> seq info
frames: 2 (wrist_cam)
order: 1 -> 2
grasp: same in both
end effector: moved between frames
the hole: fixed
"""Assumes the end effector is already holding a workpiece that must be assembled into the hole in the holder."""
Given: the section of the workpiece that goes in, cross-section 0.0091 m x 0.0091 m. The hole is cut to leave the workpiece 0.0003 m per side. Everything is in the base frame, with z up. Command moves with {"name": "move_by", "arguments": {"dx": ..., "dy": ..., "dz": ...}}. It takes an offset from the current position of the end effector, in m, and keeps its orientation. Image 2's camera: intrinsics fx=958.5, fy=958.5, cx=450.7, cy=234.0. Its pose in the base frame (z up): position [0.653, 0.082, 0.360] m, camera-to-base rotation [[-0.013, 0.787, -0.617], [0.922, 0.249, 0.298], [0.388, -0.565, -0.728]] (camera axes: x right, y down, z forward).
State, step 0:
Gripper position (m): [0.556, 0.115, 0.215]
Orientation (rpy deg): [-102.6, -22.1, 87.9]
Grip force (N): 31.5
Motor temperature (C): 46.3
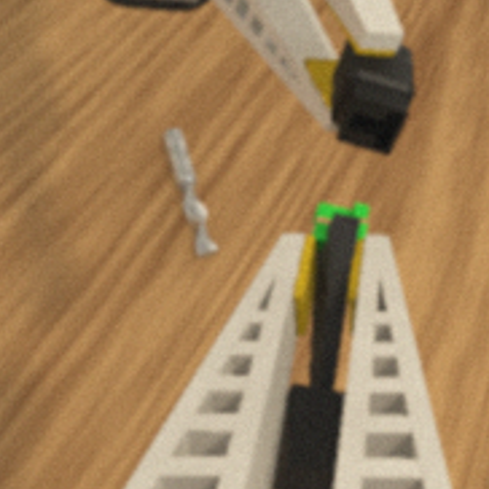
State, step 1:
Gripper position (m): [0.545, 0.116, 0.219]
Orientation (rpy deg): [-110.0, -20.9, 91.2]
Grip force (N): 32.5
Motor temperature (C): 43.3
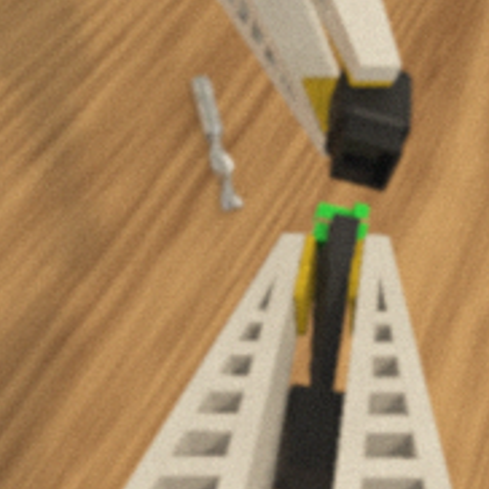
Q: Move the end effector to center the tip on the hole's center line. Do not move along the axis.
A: {"name": "move_by", "arguments": {"dx": 0.000, "dy": 0.004, "dz": 0.002}}
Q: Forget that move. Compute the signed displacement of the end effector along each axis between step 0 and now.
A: [-0.011, 0.001, 0.004]
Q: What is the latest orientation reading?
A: [-110.0, -20.9, 91.2]
